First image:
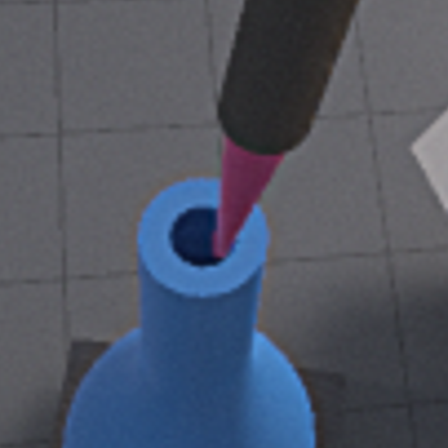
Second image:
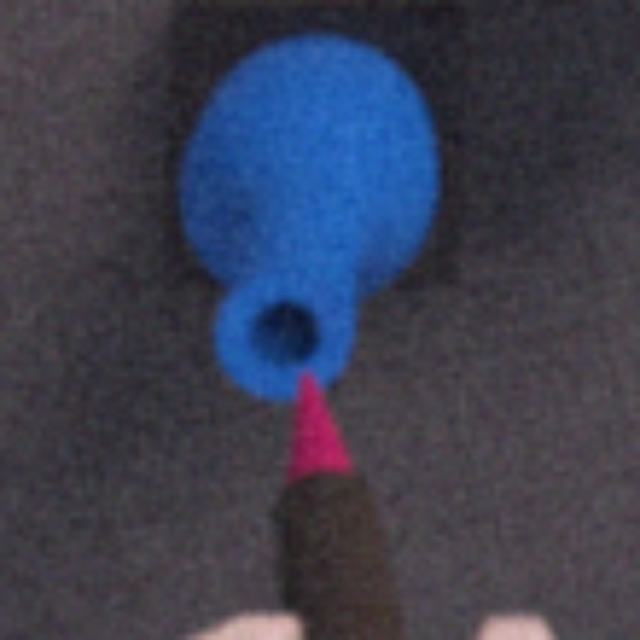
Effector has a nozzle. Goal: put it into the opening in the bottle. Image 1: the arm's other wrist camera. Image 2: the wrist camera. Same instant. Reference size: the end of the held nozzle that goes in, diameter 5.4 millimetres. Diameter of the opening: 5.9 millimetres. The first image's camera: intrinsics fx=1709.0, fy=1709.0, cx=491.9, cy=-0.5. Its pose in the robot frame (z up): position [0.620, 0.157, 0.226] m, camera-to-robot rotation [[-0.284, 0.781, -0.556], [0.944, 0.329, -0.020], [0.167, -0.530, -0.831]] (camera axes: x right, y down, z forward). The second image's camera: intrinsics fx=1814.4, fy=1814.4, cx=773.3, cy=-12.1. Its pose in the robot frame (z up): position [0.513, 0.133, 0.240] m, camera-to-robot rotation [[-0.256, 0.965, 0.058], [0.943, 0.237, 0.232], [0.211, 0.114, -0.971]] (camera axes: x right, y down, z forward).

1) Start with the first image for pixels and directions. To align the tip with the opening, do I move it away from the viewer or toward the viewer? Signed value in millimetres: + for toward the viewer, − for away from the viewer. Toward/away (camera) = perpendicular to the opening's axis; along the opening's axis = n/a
-2.9
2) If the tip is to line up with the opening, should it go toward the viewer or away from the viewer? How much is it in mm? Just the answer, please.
Away, 2.9 mm
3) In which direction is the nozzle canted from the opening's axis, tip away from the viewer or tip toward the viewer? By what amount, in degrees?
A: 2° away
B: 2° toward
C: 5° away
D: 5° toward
A
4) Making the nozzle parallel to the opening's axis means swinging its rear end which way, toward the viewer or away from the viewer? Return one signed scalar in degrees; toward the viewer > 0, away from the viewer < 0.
-2
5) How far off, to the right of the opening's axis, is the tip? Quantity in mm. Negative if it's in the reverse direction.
1.6
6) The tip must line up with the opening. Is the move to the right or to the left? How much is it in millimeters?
Left, 1.6 mm
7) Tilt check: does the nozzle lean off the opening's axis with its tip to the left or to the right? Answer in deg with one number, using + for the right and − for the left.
-5
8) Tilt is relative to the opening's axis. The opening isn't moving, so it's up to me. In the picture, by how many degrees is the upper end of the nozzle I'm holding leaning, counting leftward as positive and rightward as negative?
-5°
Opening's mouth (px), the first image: (203, 236)
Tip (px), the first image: (221, 251)
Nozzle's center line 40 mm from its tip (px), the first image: (293, 25)
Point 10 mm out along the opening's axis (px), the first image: (206, 185)
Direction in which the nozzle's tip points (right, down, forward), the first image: [-0.25, 0.49, 0.83]
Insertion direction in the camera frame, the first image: [-0.17, 0.53, 0.83]
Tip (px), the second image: (306, 378)
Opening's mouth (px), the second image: (285, 334)
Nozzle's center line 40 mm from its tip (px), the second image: (338, 602)
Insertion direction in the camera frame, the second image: [-0.21, -0.11, 0.97]
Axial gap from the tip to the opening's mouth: 3.4 mm
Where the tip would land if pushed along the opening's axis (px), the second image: (307, 365)
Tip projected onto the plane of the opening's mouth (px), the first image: (219, 267)
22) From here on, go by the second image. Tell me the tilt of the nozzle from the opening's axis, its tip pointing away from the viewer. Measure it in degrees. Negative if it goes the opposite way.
-1
